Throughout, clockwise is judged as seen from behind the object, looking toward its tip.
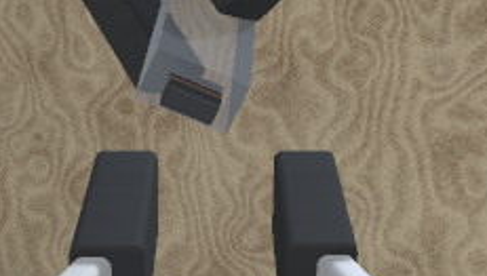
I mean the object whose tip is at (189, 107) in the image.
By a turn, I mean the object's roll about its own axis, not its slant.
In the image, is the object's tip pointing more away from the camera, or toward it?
Toward
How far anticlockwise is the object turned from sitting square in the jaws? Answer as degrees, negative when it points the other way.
-19
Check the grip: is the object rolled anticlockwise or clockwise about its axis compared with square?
Clockwise
